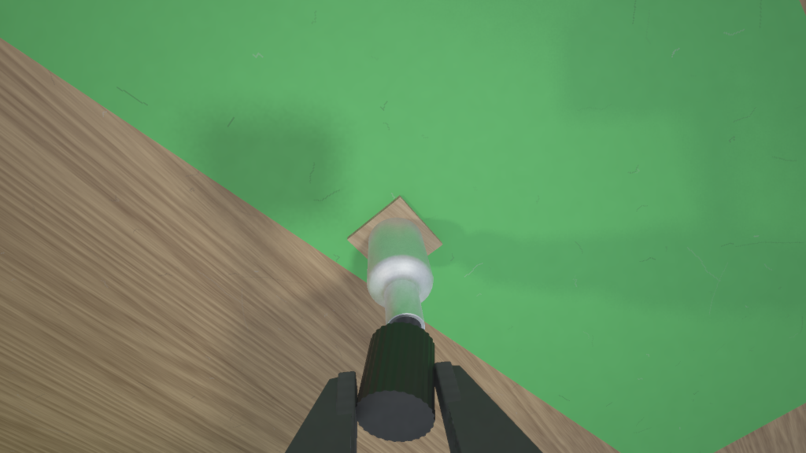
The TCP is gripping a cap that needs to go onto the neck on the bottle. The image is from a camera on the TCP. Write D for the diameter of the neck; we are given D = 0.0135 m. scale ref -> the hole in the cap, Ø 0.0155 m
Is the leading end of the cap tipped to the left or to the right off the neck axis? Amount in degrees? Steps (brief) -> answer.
Leading end at (402, 346)
20 mm back along its center line: (395, 404)
If it were straight, that would be at (407, 403)
The difference has a component of 11.8 px to the left
At about 3.73 px/mm, that's 11.8 / 3.73 = 3.2 mm
Its tail end leans asin(3.2 / 20) = 9° that way, so its leading end points to the right
Final answer: right, 9 degrees
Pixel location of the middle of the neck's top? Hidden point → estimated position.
(405, 329)
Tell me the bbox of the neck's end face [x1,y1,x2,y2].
[385, 313, 425, 343]
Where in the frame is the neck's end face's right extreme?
(425, 326)
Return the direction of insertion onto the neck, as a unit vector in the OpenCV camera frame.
[-0.07, -0.43, 0.90]
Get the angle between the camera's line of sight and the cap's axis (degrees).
47 degrees
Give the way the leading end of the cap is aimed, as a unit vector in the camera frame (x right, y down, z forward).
[0.08, -0.45, 0.89]
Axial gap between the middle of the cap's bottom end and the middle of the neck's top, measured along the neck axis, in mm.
7.7 mm
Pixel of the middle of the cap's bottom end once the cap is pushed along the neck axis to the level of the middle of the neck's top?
(400, 329)
